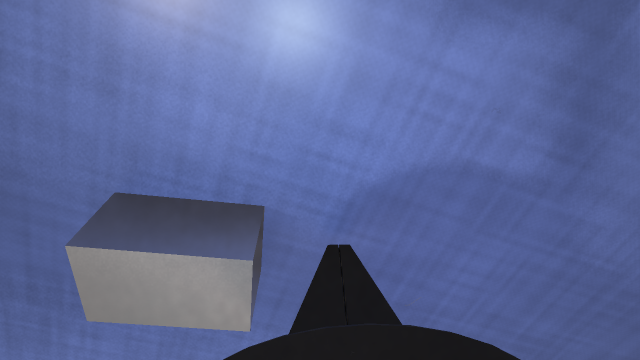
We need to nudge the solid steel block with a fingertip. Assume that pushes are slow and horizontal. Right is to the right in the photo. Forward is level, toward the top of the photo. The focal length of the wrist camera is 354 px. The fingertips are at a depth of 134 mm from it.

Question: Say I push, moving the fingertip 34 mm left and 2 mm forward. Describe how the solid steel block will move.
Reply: It slides along with almost no turn.

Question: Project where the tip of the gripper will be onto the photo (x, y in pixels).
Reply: (249, 247)

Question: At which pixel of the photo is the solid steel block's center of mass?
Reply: (180, 260)
